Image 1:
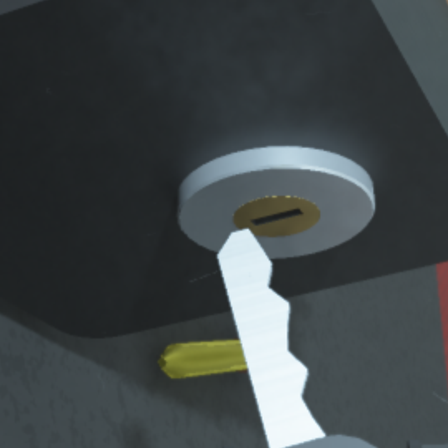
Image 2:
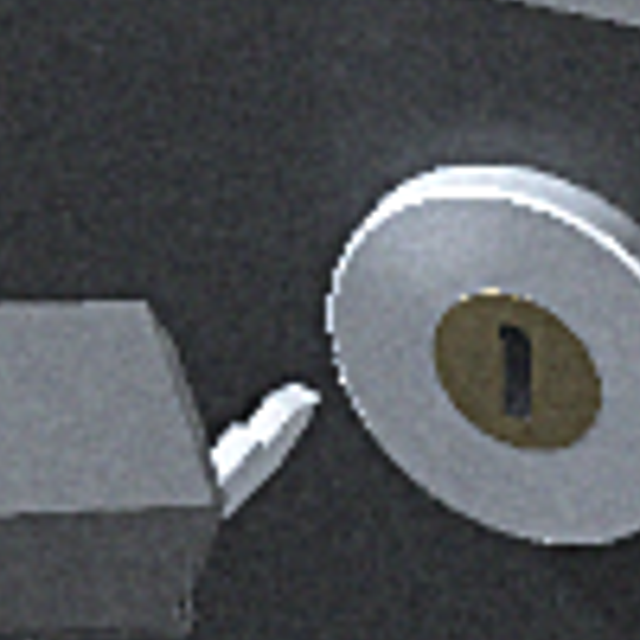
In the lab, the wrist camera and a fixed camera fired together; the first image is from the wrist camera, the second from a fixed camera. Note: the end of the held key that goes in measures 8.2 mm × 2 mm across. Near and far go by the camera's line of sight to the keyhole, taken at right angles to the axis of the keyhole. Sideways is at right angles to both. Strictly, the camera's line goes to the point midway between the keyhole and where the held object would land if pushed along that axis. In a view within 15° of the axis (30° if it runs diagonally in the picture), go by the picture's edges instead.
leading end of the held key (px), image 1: [240, 234]
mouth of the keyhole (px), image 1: [276, 216]
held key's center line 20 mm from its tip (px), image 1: [275, 355]
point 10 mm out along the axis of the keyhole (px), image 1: [280, 273]
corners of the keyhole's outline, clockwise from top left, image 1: [249, 220], [298, 207], [304, 213], [255, 226]
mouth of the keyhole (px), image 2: [516, 372]
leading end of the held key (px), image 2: [301, 402]
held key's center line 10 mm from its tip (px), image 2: [247, 453]
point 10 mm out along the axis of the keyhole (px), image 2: [461, 445]
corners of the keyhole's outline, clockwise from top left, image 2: [500, 322], [529, 329], [532, 422], [504, 415]
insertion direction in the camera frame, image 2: [0.41, -0.65, 0.64]
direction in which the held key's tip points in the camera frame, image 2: [0.38, -0.50, 0.78]
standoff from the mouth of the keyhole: 9.1 mm
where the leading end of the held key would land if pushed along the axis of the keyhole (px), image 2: [353, 337]
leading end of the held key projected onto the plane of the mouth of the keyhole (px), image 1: [238, 180]
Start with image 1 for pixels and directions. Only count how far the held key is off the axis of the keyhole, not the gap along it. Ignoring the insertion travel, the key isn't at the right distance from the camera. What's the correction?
Move it farther from the camera.
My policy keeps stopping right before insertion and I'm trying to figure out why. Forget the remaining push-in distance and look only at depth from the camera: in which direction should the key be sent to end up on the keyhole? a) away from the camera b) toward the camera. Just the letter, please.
a
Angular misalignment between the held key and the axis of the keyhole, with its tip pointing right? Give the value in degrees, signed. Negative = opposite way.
-11
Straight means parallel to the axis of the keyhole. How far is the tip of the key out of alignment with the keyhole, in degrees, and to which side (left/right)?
11 degrees, left
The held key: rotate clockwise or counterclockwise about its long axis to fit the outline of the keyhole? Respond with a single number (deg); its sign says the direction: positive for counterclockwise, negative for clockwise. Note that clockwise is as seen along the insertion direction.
21
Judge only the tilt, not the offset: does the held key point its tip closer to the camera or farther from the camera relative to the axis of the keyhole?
farther
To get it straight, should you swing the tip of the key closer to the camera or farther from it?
closer
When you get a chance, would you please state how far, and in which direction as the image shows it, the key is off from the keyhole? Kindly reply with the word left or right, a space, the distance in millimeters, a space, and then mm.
left 5.7 mm
